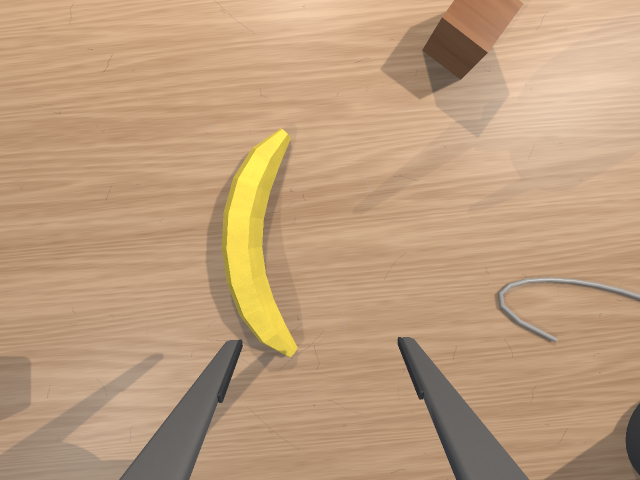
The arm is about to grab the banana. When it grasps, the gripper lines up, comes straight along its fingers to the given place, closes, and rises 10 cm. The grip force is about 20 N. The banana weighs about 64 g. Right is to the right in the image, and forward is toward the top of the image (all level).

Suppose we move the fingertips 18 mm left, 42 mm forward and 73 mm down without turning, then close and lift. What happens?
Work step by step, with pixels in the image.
Open fingertips: [242, 242] and [345, 240]
Their height above the table: 11 mm
Way in: a finger hits the banana at [236, 251].
Answer: A finger hits the banana on the way in.

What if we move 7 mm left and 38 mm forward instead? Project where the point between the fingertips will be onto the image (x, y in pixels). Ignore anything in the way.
[304, 262]

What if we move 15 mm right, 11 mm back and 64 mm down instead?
[341, 320]

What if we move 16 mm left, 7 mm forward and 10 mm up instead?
[282, 336]

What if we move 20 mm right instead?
[361, 341]

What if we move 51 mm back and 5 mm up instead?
[320, 453]

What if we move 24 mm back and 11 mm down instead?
[320, 378]

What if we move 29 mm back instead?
[320, 401]

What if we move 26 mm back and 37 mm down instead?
[319, 358]
